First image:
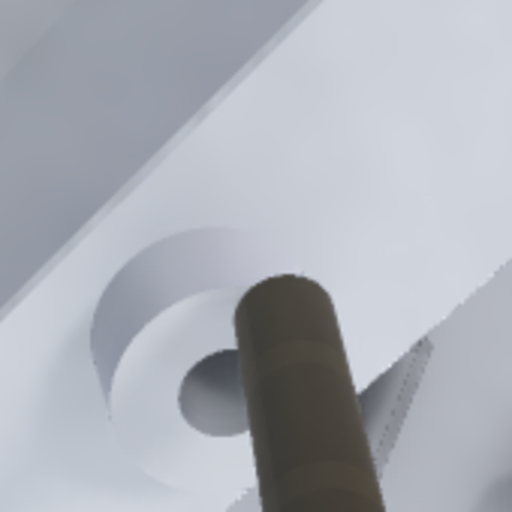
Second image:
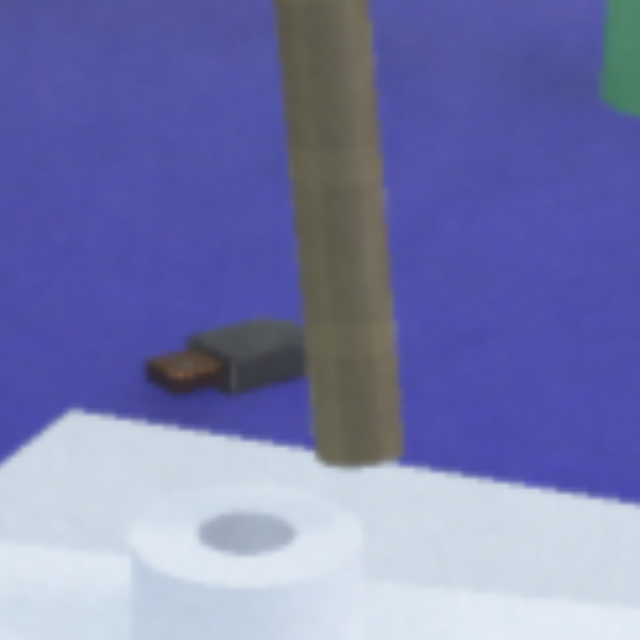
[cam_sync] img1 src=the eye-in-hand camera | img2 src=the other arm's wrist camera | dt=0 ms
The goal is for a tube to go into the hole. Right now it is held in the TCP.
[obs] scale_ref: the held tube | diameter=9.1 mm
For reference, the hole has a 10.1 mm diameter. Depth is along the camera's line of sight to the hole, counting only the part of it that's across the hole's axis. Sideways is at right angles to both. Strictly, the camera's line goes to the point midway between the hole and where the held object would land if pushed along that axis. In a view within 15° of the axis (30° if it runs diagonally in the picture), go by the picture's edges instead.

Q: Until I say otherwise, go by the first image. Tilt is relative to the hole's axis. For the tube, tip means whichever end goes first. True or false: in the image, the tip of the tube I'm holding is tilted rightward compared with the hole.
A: True
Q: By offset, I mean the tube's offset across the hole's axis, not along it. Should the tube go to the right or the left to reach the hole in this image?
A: The left
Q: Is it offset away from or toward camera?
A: Toward
